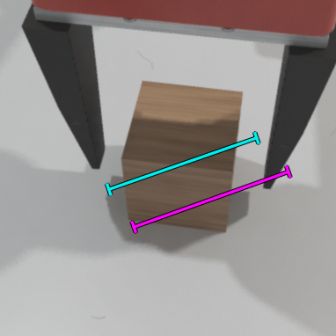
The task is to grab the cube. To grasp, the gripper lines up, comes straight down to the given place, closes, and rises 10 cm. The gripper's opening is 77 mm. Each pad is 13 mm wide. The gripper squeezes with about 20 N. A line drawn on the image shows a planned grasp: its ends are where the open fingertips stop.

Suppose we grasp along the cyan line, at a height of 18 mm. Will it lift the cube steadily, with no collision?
Yes.
